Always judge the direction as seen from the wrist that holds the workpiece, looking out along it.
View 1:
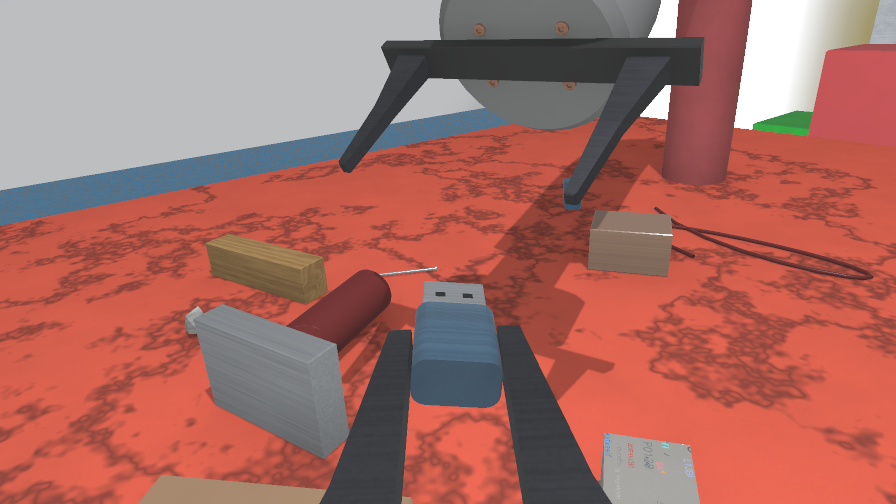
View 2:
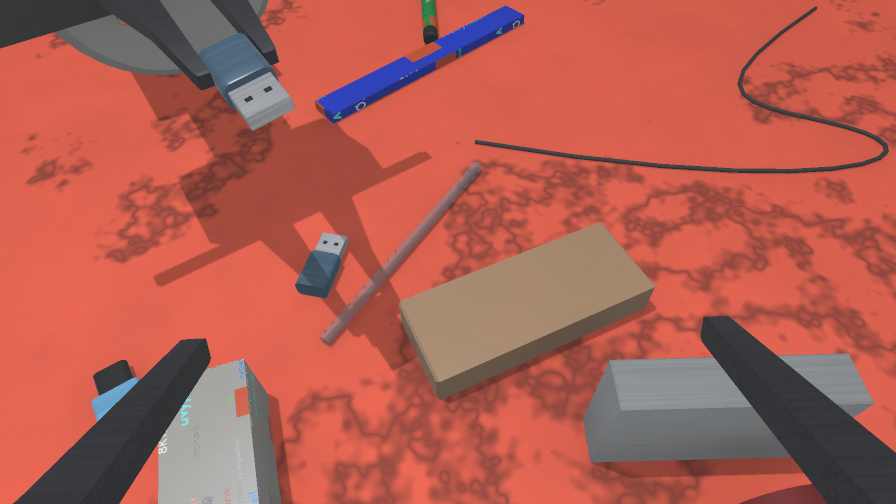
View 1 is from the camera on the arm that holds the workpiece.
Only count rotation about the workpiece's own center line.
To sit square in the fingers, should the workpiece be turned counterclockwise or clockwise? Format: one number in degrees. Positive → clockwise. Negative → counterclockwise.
-6.7
